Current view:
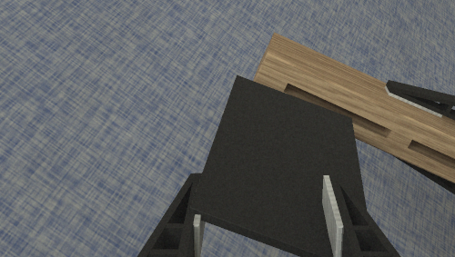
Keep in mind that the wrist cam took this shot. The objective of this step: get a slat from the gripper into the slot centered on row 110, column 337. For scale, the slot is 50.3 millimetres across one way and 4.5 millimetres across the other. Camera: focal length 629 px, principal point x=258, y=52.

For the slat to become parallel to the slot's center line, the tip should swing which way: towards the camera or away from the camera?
Away
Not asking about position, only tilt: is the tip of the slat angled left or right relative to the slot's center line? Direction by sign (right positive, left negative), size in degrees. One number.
-1
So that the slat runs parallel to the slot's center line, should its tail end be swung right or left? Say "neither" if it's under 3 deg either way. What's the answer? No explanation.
neither
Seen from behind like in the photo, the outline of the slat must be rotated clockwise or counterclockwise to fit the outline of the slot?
clockwise
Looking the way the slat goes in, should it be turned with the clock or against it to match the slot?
With it
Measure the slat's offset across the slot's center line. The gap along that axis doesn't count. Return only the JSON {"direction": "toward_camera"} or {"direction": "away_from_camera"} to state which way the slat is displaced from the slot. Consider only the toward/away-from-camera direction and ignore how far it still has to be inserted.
{"direction": "toward_camera"}
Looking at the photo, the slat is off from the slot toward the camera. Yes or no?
Yes
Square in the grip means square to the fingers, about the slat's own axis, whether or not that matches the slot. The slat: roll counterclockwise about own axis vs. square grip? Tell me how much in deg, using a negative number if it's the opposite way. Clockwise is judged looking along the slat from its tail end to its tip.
-19
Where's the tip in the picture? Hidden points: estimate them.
x=293, y=99
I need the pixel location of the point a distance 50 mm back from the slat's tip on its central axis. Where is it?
x=289, y=155
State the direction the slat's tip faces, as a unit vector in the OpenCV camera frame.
[0.08, -0.29, 0.96]
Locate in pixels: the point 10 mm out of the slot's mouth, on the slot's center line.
x=338, y=118
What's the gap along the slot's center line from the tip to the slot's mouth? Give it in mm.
29.5 mm
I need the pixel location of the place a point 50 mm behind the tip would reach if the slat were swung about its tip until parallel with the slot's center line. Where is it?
x=286, y=149
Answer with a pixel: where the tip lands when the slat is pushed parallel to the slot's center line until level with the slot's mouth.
x=296, y=77
